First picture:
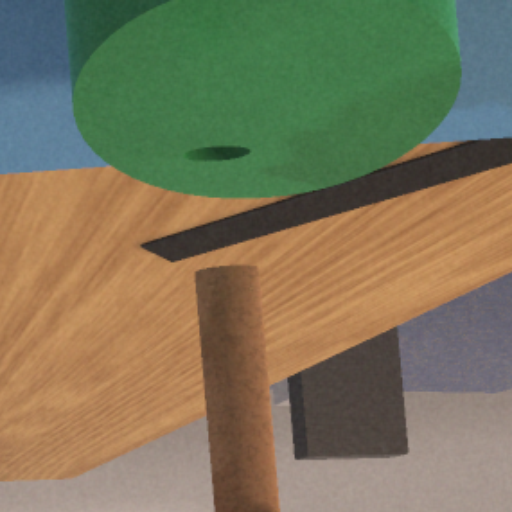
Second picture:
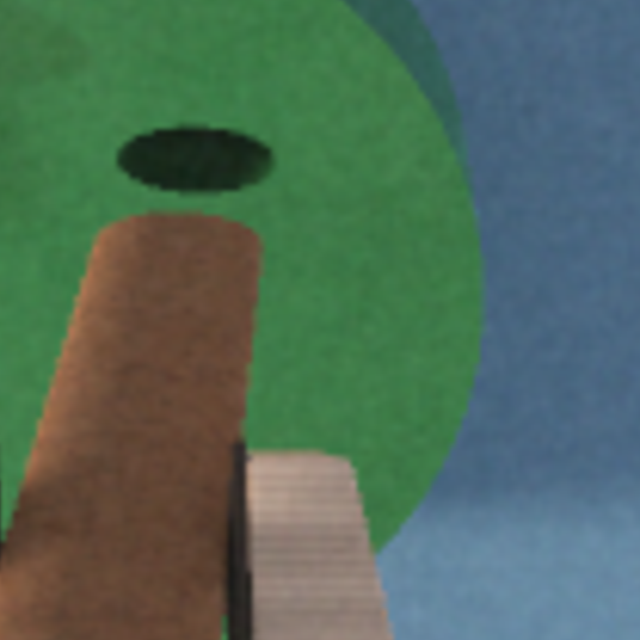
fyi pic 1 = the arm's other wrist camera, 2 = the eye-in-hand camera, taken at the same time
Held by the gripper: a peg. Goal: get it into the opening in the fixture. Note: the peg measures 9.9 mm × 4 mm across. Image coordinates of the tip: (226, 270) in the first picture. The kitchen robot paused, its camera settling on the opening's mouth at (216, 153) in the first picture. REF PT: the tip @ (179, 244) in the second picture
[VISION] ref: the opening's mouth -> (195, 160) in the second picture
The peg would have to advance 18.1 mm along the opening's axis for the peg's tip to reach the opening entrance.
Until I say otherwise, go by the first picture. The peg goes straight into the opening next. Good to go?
Yes. It's lined up and straight, so push it straight in.
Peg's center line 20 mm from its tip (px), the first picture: (237, 400)
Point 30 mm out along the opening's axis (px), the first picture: (233, 348)
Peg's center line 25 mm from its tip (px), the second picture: (148, 392)
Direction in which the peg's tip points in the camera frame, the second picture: [0.06, -0.38, 0.92]
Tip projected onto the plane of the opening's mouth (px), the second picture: (196, 161)
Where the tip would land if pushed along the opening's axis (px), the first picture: (216, 153)
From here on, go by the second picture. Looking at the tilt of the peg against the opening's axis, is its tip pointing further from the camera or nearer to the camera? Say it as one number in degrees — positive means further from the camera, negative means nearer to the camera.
0
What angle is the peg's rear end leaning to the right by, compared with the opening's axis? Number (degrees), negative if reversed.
0
